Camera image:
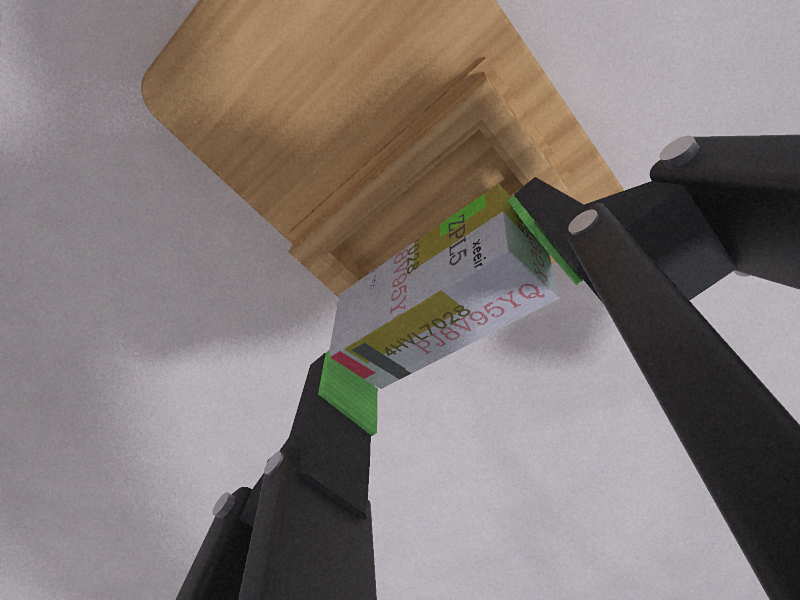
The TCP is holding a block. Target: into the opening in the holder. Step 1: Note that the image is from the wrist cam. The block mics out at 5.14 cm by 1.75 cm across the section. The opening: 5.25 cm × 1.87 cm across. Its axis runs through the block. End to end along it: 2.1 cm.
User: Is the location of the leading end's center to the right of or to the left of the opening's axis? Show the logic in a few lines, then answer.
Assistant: Leading end at (434, 264), opening at (421, 224)
Gap along the axis ≈ 14.2 mm
Pushed straight in, it lands at (434, 238)
Its miss has a component of 14.1 px to the right
Scale that way ≈ 3.73 px/mm
Offset = 14.1 / 3.73 = 3.8 mm
Answer: right
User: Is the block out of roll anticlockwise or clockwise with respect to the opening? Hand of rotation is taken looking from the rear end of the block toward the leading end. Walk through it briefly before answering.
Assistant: Across its leading end, its midline runs from (363, 310) to (522, 207)
Matched to the opening, that would run from (361, 308) to (524, 209)
So it's rolled about 2° anticlockwise
Answer: anticlockwise
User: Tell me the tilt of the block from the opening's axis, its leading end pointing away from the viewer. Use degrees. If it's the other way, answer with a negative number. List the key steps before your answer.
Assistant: If it were straight, the block would be seen about 29° from end-on
It's seen about 43° from end-on
Its rear end leans 43 - 29 = 14° away from the viewer, so its leading end points toward the viewer
Answer: -14
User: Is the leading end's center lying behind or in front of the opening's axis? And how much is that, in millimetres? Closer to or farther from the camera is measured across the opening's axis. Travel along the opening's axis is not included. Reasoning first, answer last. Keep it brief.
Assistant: Leading end at (434, 264), opening at (421, 224)
Gap along the axis ≈ 14.2 mm
Pushed straight in, it lands at (434, 238)
Its miss has a component of 13.8 px away from the viewer
Scale that way ≈ 3.4 px/mm
Offset = 13.8 / 3.4 = 4.1 mm
Answer: behind, 4.1 mm
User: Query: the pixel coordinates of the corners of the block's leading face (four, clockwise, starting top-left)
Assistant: (339, 293), (498, 182), (544, 230), (386, 325)
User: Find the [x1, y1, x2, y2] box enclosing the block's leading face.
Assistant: [339, 182, 544, 325]
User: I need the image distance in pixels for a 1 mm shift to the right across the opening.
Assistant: 3.8
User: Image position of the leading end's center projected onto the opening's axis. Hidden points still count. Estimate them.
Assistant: (419, 249)
